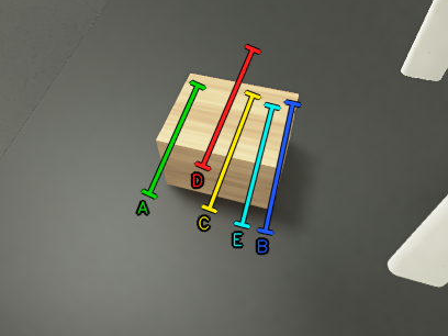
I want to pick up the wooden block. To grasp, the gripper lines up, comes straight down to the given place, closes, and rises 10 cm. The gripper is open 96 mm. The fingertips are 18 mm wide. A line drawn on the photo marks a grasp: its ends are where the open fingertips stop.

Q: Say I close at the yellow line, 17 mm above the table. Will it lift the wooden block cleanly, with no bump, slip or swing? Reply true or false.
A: true
